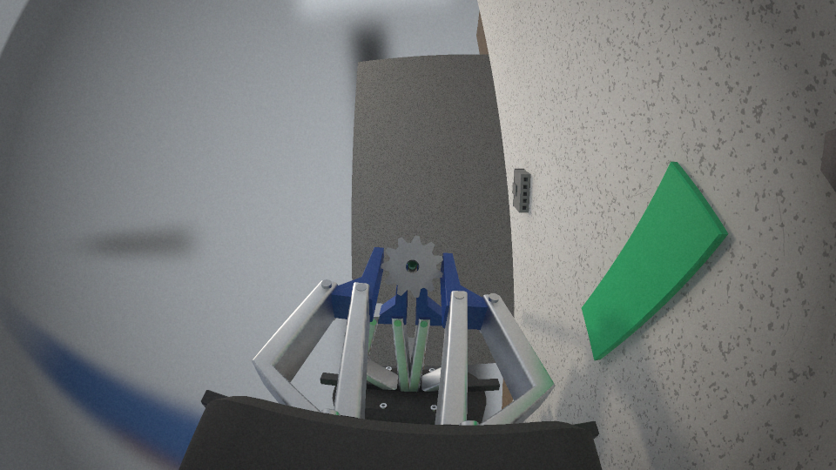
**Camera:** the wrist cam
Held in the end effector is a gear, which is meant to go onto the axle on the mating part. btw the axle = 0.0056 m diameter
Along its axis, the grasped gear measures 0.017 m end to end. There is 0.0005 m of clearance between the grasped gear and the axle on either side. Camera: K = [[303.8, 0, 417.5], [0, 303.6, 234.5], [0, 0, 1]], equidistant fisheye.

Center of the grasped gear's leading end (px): (412, 267)
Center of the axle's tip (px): (412, 262)
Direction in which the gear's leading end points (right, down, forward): [-0.02, 0.13, 0.99]
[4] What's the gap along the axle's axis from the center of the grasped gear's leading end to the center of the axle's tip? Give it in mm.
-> Unclear from nearly end-on: probably 0 to 4 mm. A side view would settle it.
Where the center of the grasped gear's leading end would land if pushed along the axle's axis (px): (412, 267)
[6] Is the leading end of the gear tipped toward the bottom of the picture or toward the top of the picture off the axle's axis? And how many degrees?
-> 0.0°
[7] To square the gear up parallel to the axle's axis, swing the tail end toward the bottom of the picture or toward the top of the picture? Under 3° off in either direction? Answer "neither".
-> neither
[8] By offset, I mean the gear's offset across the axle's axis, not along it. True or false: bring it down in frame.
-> False
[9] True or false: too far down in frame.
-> True
